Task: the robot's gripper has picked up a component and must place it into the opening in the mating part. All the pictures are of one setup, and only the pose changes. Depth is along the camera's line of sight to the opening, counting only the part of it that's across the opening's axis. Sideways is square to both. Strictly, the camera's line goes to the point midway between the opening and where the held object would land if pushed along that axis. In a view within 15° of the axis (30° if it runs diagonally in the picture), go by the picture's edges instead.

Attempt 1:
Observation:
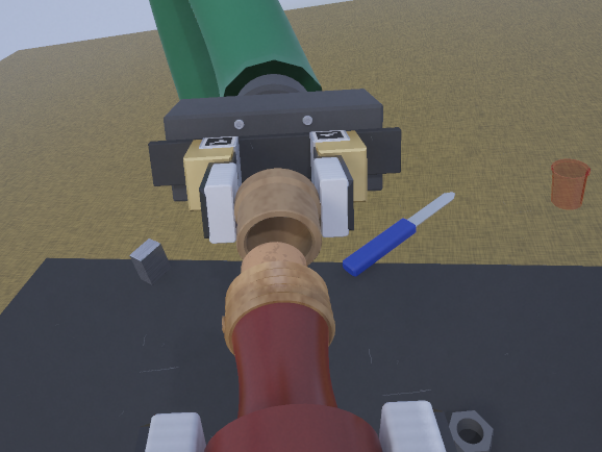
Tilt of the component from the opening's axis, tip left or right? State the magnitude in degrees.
Left, 2 deg
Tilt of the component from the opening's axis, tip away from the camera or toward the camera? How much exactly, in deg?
Away, 2 deg
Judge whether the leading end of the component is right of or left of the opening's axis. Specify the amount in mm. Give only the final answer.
Left, 2.1 mm

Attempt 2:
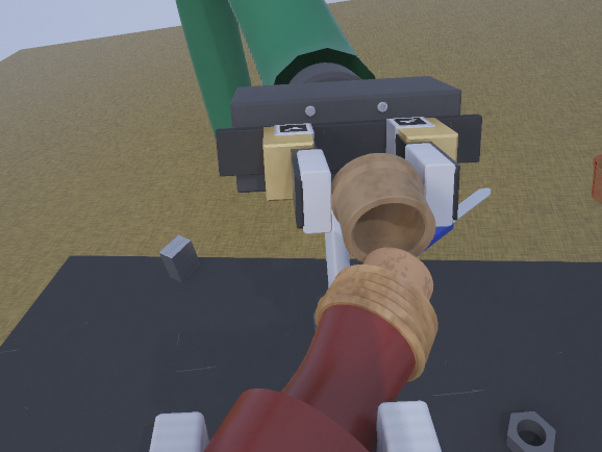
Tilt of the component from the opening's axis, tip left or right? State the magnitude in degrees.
Right, 31 deg

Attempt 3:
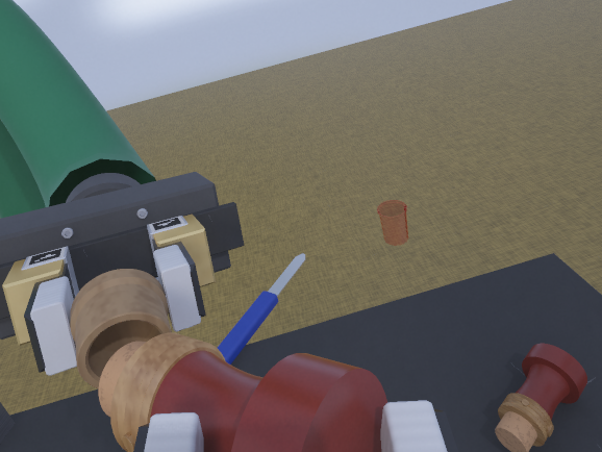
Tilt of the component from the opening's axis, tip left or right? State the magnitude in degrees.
Left, 30 deg
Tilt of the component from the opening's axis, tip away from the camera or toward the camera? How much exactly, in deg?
Away, 17 deg
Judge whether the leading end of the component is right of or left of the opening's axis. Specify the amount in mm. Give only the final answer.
Left, 0.5 mm

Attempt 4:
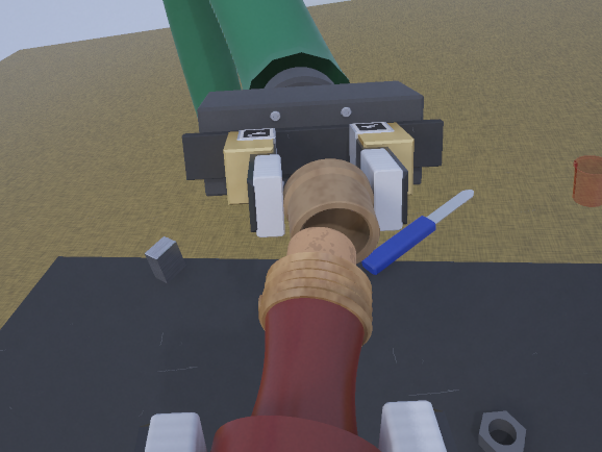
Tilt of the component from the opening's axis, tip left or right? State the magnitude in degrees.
Right, 12 deg
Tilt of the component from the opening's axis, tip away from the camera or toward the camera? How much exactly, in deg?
Toward, 4 deg
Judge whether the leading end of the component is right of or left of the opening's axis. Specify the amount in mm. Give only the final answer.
Left, 4.8 mm

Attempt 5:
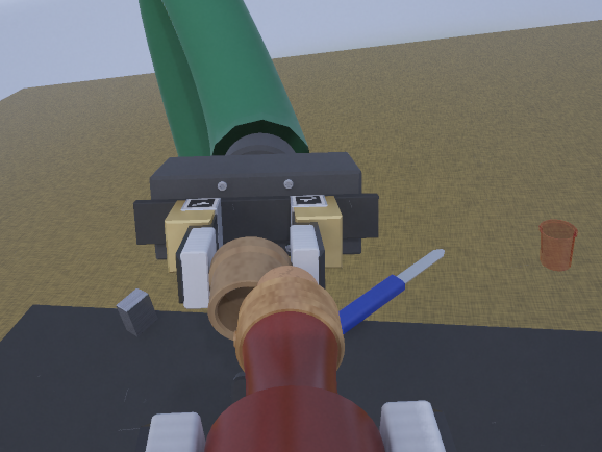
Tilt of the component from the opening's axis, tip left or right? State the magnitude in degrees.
Right, 1 deg
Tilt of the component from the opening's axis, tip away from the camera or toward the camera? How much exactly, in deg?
Away, 8 deg
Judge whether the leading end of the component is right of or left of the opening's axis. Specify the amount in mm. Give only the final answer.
Right, 13.0 mm

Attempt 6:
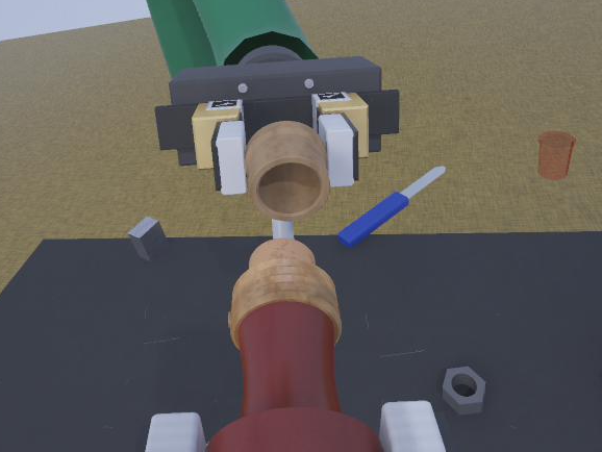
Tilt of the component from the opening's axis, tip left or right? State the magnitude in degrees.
Right, 2 deg
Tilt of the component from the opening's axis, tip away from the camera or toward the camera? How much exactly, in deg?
Away, 1 deg
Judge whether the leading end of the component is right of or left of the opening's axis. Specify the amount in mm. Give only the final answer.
Left, 5.5 mm

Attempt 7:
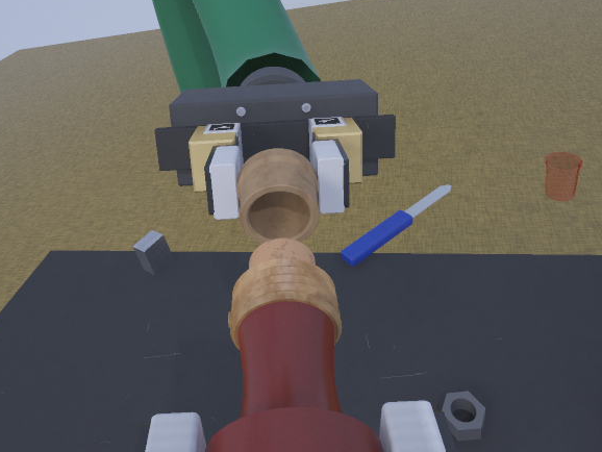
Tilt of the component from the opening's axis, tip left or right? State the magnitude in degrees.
0 deg
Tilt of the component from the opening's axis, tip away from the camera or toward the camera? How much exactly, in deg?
0 deg
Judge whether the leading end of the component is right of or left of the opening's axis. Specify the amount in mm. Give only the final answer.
0.0 mm

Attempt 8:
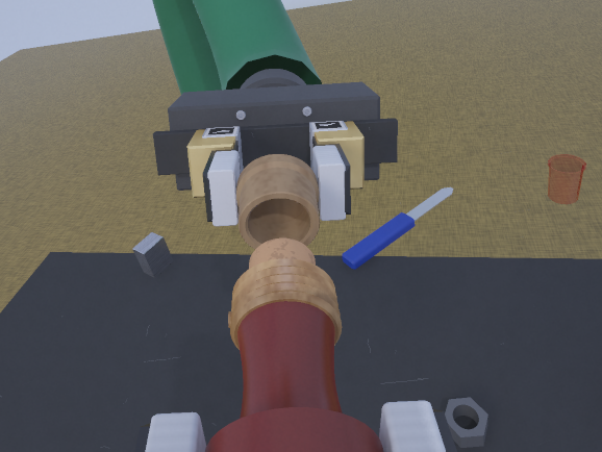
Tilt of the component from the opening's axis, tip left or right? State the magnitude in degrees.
0 deg
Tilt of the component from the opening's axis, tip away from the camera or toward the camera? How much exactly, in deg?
0 deg
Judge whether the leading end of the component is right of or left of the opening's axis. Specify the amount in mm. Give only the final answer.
Right, 0.3 mm
